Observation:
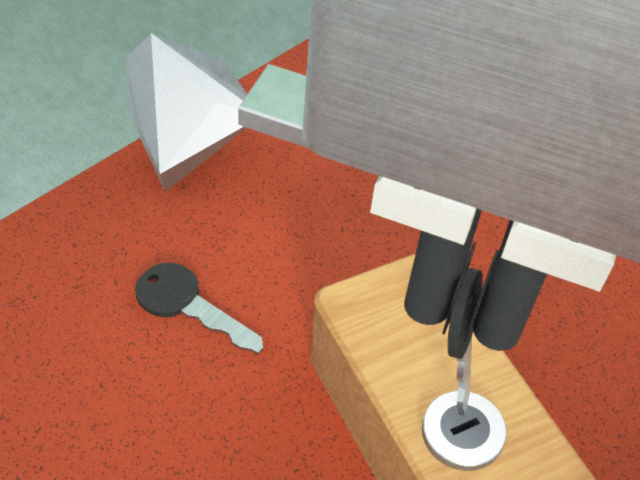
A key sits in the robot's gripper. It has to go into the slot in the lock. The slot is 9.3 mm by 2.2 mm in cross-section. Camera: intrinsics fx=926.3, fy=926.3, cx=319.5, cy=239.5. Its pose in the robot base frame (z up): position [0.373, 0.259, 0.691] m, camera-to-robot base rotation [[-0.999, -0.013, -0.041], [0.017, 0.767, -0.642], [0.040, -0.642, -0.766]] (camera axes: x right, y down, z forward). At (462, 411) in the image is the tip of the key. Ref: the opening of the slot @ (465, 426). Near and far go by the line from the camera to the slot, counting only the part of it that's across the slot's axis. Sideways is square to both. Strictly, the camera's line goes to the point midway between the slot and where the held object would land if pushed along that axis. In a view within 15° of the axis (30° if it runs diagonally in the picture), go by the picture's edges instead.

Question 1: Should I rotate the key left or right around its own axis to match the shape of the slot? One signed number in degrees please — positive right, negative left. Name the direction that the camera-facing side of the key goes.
-42
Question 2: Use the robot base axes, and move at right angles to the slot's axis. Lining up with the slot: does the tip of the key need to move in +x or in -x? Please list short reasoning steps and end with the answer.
Move right ≈ 2.1 mm, along [-0.93, 0.37, 0.00]
Move away from the camera ≈ -2.8 mm, along [-0.37, -0.93, 0.00]
x: 2.1 × -0.93 + -2.8 × -0.37 = -0.9 mm
=> -x
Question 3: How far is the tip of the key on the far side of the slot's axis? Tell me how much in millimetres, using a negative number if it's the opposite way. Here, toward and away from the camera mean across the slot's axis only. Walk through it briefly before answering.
Lower end at (462, 411), slot at (465, 426)
Gap along the axis ≈ 3.0 mm
Pushed straight in, it lands at (460, 416)
Its miss has a component of 8.3 px away from the camera
Scale that way ≈ 2.93 px/mm
Offset = 8.3 / 2.93 = 2.8 mm
=> 2.8
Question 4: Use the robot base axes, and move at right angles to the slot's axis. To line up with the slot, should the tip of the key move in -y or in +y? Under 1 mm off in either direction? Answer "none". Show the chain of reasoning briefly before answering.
Move right ≈ 2.1 mm, along [-0.93, 0.37, 0.00]
Move away from the camera ≈ -2.8 mm, along [-0.37, -0.93, 0.00]
y: 2.1 × 0.37 + -2.8 × -0.93 = 3.4 mm
=> +y
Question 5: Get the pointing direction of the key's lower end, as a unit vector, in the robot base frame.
[-0.13, 0.08, -0.99]
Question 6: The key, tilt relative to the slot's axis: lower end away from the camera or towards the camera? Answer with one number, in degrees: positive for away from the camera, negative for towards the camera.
-1
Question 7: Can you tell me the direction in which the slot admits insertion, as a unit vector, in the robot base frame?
[0.00, 0.00, -1.00]
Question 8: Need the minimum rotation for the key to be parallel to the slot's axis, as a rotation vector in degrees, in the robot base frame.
[-5, -8, 0]
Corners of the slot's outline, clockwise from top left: (449, 429), (476, 417), (480, 423), (453, 435)
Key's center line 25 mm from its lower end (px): (464, 359)
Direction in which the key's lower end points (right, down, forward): [0.09, 0.70, 0.71]
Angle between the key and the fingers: 11°
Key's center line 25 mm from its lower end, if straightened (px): (476, 365)
